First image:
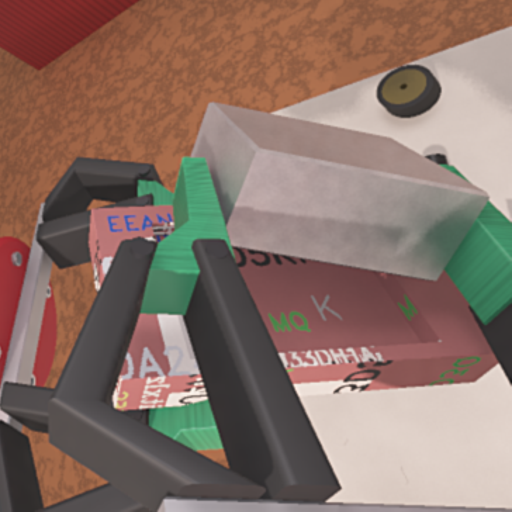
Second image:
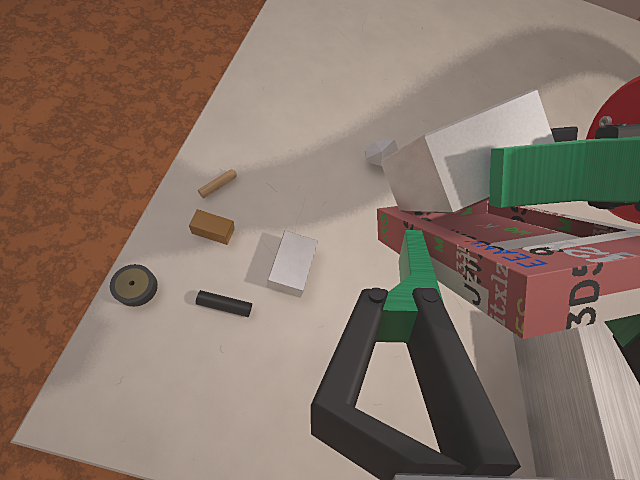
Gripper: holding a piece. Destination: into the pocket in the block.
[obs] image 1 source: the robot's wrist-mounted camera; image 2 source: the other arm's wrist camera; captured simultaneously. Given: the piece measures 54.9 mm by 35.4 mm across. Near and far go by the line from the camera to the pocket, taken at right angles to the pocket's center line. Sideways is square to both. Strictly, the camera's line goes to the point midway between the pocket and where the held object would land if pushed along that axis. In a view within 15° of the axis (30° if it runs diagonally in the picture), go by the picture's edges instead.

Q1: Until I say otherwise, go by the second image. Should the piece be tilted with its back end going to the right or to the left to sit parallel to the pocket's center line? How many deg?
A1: 20° right
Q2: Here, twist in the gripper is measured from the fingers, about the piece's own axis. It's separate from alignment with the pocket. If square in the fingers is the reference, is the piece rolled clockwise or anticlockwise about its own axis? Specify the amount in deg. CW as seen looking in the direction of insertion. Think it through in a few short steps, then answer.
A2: Across its leading end, its midline runs from [423, 212] to [505, 177]
Square in the fingers, that would run from [422, 212] to [506, 177]
So it's rolled about 2° anticlockwise
Answer: 2° anticlockwise
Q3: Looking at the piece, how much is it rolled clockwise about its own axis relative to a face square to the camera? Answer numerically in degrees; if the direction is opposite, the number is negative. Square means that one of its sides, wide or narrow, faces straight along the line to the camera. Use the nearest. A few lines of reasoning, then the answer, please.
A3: Across its leading end, its midline runs from [423, 212] to [505, 177]
Square to the camera, that would run from [420, 210] to [513, 177]
So it's rolled about 25° anticlockwise
Answer: -25
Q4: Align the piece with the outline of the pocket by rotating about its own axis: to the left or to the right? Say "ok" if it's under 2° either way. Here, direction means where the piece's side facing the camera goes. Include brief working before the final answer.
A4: Across its leading end, its midline runs from [423, 212] to [505, 177]
Matched to the pocket, that would run from [425, 212] to [502, 177]
So it's rolled about 6° to the left
Answer: right
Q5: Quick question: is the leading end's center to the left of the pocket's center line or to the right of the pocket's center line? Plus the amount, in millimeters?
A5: 10.2 mm left
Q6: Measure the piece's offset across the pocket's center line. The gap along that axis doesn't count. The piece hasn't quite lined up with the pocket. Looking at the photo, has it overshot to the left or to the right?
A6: It has overshot to the left.
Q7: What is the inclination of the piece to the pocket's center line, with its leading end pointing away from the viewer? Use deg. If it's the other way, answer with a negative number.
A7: 0
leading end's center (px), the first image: [295, 225]
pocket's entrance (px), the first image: [280, 276]
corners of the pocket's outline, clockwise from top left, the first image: [150, 223], [349, 213], [441, 341], [190, 359]
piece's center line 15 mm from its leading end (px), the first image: [318, 176]
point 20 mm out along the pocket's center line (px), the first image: [307, 226]
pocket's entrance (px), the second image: [493, 219]
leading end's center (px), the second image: [464, 194]
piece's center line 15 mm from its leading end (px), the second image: [450, 157]
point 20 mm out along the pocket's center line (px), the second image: [496, 164]
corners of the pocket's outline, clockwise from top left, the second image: [404, 212], [488, 201], [627, 230], [502, 250]
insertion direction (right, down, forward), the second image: [0.09, 0.96, 0.26]
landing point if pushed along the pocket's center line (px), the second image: [463, 220]
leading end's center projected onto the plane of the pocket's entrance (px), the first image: [283, 248]
